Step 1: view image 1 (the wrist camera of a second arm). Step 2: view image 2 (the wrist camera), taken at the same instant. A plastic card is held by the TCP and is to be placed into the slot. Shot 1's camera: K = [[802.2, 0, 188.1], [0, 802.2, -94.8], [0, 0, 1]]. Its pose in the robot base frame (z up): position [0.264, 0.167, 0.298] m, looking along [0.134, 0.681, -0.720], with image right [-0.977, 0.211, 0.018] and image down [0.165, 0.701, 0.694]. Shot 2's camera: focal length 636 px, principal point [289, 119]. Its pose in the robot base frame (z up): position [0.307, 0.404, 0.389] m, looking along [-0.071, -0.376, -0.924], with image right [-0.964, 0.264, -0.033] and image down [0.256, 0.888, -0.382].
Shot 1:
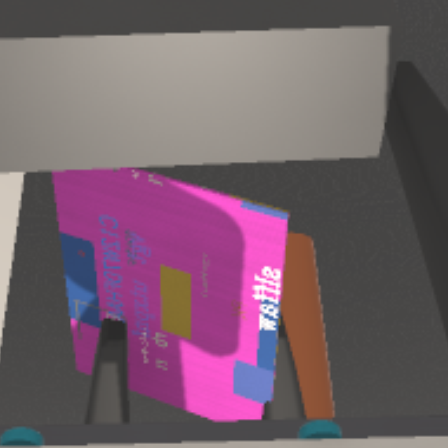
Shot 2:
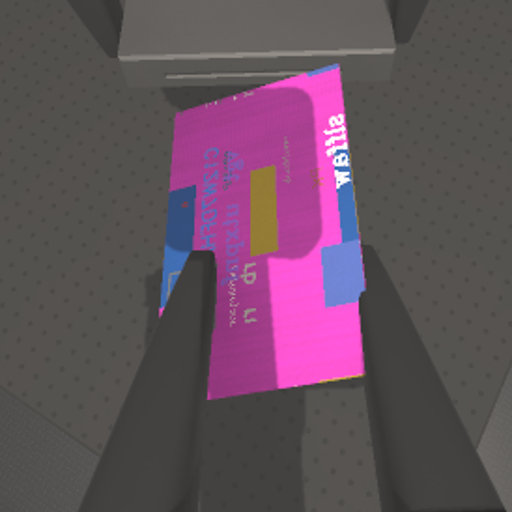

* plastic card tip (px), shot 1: [163, 177]
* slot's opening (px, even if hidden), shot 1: [161, 134]
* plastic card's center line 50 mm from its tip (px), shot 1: [167, 320]
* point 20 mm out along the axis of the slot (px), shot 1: [162, 196]
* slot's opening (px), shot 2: [253, 73]
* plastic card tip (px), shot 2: [254, 89]
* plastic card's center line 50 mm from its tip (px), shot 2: [256, 242]
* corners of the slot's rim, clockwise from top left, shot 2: [169, 74], [337, 69], [337, 72], [170, 77]
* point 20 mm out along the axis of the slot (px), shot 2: [253, 126]
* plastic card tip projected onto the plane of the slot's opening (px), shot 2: [254, 66]
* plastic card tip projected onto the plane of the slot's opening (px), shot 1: [163, 148]
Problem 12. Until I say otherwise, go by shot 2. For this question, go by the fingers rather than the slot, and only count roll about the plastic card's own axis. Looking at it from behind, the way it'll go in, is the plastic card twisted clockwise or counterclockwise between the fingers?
counterclockwise
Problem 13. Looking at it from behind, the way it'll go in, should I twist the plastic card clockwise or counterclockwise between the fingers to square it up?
clockwise
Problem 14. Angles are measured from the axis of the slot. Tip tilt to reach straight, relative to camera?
2° toward the camera.
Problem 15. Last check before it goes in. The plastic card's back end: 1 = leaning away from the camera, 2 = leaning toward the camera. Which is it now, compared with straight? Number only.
2
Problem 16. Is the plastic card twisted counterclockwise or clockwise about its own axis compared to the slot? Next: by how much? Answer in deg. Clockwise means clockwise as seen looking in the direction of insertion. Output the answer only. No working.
counterclockwise, 23°
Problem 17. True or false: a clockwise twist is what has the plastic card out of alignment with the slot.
False
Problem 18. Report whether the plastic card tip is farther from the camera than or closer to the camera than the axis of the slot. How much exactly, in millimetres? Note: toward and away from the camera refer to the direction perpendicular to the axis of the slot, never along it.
closer, 3.6 mm
